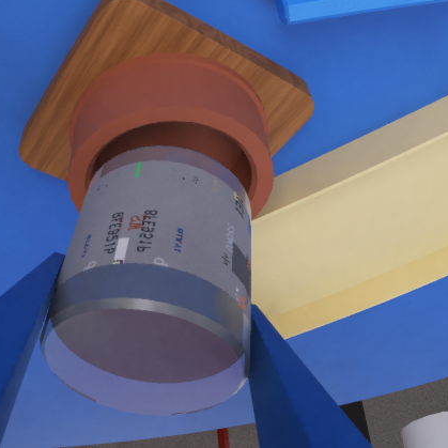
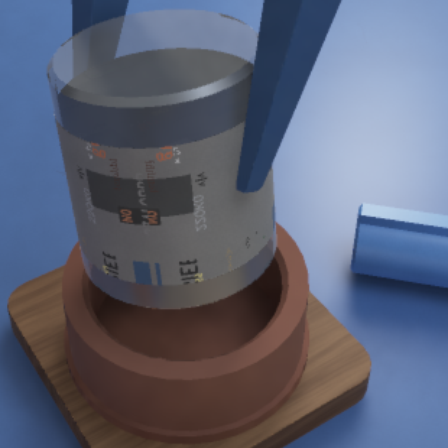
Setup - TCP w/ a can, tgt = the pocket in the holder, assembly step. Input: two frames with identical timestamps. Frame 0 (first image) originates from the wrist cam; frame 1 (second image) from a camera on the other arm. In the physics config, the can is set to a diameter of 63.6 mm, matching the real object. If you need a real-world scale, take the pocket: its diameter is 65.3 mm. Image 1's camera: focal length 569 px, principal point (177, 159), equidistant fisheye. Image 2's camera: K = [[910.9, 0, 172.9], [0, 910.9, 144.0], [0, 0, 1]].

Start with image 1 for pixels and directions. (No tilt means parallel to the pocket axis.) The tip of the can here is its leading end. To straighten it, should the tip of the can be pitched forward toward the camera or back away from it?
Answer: The tip should be pitched forward toward the camera.
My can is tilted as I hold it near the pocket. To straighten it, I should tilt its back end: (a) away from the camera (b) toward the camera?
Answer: a
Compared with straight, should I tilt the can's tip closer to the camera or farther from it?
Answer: Closer to the camera.
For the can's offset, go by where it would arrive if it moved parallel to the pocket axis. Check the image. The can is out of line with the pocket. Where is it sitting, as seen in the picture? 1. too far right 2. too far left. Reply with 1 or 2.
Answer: 2
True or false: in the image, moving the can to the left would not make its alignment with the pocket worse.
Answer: False
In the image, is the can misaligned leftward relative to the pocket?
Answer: Yes
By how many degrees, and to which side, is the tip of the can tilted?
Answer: 8° to the right
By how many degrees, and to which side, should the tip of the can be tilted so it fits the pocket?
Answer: 8° to the left
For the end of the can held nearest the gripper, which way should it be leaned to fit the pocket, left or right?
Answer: right
